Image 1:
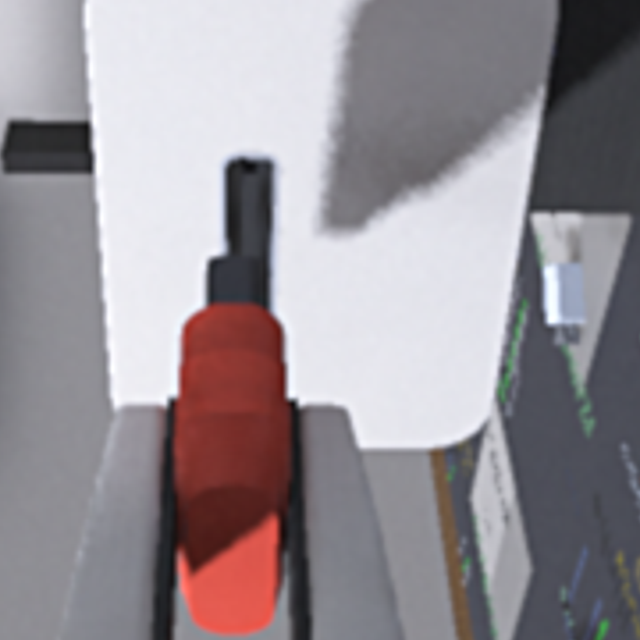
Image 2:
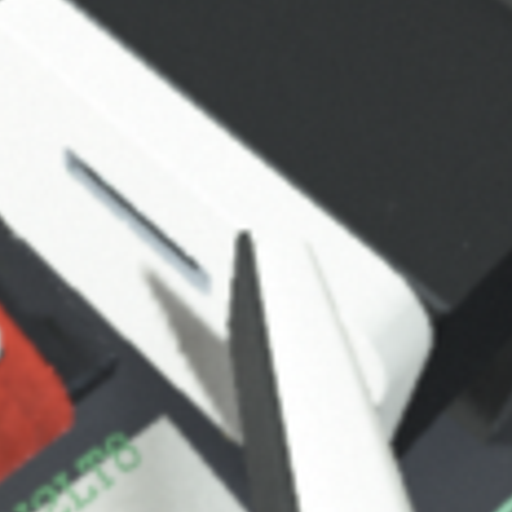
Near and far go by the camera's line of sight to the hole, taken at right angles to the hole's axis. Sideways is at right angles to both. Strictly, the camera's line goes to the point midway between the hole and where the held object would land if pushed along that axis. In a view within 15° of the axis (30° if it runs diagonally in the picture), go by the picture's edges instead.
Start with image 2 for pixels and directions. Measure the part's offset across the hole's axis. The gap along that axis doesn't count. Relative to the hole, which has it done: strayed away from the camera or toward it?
toward

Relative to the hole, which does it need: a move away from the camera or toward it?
away

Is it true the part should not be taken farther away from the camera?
No

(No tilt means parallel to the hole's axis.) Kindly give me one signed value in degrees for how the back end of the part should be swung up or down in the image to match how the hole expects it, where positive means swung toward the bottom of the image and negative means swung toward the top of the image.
+5°

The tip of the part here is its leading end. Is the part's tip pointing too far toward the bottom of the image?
Yes
